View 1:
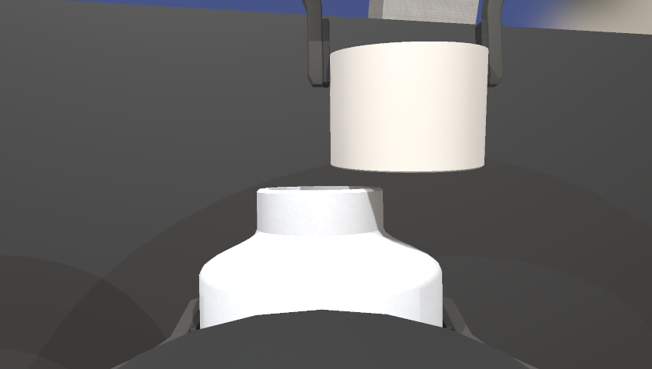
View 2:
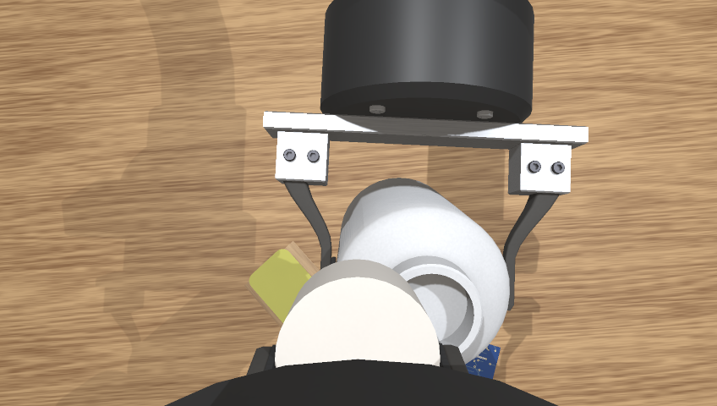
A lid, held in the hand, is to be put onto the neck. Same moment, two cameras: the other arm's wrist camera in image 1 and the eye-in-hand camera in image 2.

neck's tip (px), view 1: [319, 188]
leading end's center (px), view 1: [405, 164]
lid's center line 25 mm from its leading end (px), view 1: [406, 58]
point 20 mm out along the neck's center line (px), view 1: [318, 104]
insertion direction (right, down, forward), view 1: [0.01, 1.00, 0.03]
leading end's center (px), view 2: [356, 325]
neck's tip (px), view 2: [430, 315]
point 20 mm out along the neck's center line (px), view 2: [443, 346]
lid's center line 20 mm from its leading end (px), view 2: [357, 350]
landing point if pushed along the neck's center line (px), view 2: [356, 317]
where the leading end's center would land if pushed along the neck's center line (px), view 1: [405, 186]
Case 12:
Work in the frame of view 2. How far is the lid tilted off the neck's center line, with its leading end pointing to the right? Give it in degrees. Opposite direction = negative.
-2
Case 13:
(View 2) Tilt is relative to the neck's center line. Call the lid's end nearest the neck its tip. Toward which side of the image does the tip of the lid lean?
Left
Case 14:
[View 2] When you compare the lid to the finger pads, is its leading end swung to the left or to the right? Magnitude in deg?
0 degrees
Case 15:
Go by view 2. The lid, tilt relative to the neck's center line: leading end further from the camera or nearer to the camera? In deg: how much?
further, 6 degrees
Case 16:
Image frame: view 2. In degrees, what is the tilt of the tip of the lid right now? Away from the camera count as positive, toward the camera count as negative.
+6°
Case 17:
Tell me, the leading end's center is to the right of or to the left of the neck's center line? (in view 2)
left
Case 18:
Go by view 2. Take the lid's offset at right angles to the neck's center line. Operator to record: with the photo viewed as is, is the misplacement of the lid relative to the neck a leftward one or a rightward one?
Leftward
